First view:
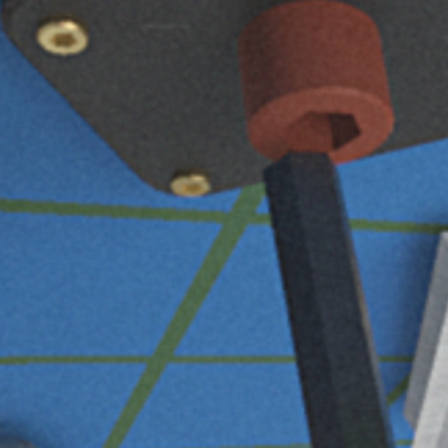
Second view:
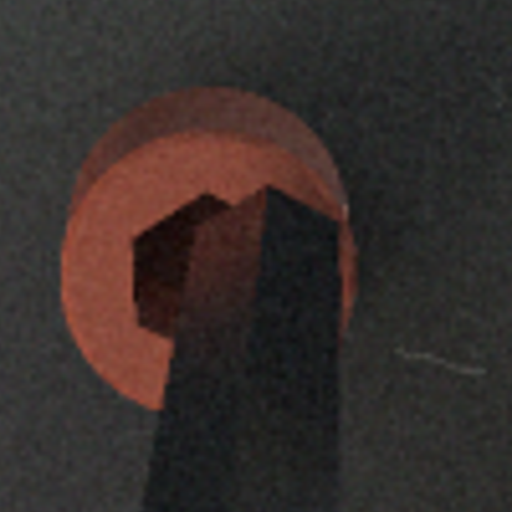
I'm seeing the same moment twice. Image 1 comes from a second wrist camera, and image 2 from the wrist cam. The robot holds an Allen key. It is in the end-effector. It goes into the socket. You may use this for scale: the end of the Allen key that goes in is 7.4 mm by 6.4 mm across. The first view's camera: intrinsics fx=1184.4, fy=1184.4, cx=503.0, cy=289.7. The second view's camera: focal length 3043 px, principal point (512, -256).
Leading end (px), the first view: (299, 167)
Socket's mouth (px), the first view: (321, 132)
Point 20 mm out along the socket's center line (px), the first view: (350, 329)
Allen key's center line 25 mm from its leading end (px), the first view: (348, 417)
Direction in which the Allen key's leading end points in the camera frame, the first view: [-0.23, -0.89, 0.39]
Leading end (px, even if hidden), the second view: (270, 262)
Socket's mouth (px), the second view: (209, 277)
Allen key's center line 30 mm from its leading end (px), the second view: (246, 488)
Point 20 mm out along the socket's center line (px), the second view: (211, 413)
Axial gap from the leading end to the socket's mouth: 2.4 mm
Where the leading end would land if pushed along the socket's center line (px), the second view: (268, 248)
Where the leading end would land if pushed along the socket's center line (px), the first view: (296, 145)
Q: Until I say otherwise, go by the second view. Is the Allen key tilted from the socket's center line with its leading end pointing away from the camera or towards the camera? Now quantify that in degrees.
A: 0°
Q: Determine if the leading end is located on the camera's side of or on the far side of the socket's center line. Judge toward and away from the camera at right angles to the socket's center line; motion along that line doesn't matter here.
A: Camera's side
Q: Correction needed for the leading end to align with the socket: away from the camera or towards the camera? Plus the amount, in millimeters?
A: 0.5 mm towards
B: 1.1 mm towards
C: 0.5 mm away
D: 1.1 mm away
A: D
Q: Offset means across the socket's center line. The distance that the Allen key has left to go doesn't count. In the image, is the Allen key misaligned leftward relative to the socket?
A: No
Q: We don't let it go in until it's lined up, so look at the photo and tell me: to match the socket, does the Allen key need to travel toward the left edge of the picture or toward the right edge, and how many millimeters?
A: Toward the left edge, 2.8 mm
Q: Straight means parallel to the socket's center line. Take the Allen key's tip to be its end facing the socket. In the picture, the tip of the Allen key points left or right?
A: right
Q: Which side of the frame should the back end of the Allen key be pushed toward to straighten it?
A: Right
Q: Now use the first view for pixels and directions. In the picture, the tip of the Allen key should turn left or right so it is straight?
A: right
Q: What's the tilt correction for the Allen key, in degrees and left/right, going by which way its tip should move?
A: 3° right
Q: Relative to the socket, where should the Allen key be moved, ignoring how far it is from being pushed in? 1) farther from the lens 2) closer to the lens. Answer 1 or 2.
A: 2
